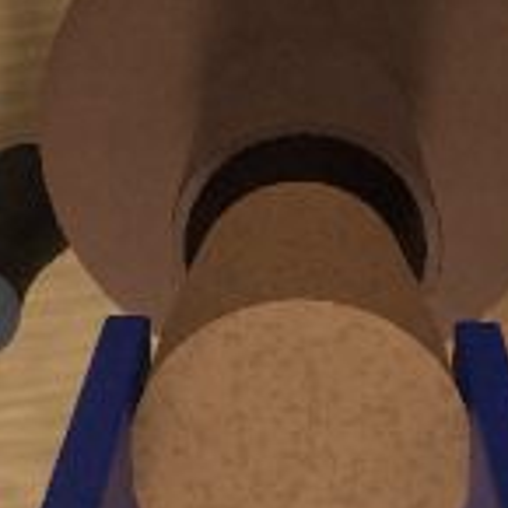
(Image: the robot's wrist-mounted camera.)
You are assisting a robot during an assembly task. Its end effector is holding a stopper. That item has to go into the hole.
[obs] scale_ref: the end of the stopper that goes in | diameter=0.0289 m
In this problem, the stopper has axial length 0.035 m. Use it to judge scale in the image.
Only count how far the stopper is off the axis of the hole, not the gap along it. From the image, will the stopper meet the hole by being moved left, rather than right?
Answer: No
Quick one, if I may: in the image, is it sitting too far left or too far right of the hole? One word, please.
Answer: left
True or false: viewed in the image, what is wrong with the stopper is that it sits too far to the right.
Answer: False
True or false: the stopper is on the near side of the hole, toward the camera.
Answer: False
